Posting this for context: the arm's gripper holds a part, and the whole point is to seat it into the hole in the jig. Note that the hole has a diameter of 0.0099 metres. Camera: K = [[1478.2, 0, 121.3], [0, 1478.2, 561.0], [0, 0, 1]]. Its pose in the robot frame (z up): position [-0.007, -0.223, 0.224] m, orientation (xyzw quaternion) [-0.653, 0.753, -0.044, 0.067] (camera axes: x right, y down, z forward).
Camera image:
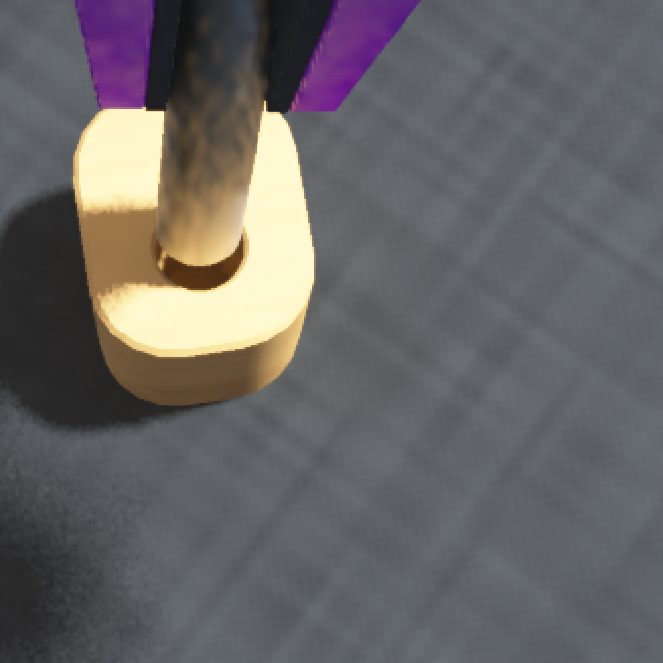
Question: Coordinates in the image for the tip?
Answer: (198, 227)

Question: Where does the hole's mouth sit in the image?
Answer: (199, 246)

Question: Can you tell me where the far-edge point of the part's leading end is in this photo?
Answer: (198, 190)

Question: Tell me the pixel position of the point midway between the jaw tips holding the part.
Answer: (216, 76)

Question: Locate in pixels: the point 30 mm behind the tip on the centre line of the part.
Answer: (222, 46)

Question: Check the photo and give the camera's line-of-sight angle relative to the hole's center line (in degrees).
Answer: 21°

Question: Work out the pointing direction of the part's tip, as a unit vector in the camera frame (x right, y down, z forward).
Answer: [-0.02, 0.32, 0.95]

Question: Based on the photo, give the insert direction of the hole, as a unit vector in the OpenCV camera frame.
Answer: [0.04, 0.15, 0.99]

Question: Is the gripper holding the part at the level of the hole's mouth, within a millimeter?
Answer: no

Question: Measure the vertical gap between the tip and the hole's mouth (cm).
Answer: 0.4 cm

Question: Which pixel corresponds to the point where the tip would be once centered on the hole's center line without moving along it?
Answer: (199, 233)

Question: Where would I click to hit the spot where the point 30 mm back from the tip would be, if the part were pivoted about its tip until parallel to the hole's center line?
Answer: (200, 99)

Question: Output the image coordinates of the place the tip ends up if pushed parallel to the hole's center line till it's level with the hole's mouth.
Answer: (197, 241)

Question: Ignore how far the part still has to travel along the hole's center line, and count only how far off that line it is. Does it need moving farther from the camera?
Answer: No.

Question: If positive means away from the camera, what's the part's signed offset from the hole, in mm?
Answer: +1 mm

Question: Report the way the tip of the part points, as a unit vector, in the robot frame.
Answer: [-0.16, 0.09, -0.98]

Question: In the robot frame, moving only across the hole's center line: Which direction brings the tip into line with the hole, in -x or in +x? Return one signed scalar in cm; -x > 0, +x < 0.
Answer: 0.1

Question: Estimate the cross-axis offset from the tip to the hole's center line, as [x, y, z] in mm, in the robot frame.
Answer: [-0.7, -0.1, 0.0]

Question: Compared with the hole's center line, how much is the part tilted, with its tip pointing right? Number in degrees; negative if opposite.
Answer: -3

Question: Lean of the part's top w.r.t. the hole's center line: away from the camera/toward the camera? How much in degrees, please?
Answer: away, 10°

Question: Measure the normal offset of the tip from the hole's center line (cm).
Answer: 0.1 cm
